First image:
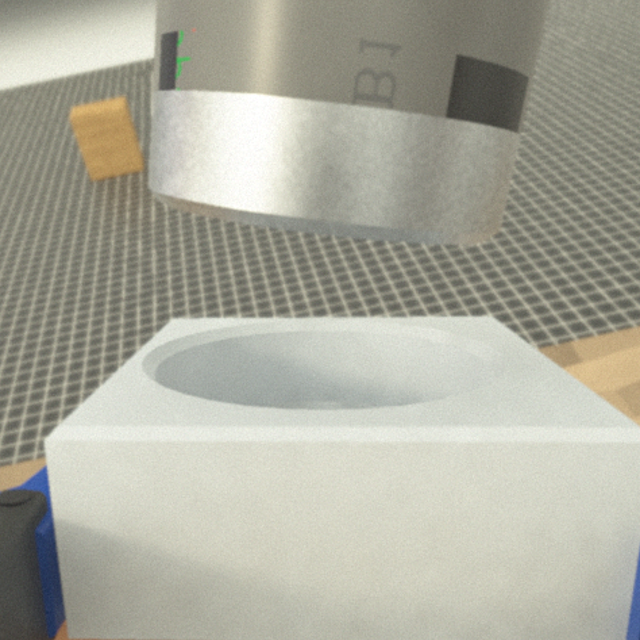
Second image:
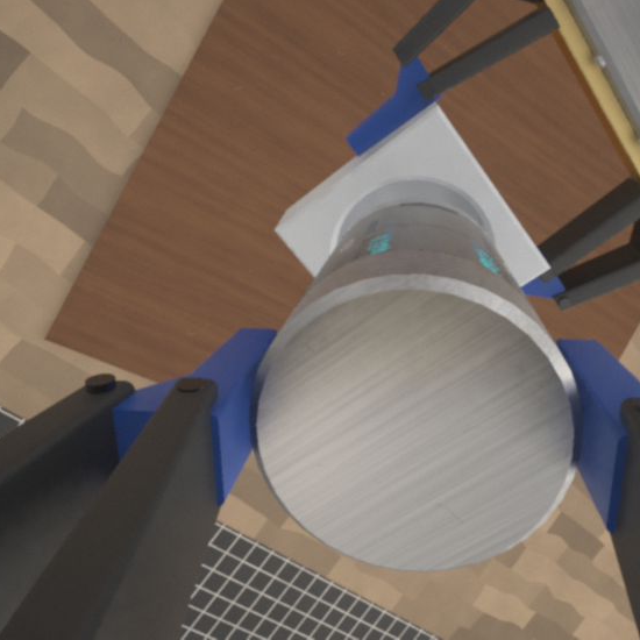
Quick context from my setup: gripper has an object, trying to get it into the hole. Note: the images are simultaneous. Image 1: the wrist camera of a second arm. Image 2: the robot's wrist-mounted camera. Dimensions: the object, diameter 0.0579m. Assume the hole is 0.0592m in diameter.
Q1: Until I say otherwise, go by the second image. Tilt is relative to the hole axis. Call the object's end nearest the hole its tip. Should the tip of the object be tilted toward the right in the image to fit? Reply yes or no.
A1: no
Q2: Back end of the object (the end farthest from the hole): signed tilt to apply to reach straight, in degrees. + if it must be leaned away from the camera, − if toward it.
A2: 7°
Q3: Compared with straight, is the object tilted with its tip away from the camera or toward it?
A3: It's tilted with its tip away from the camera.
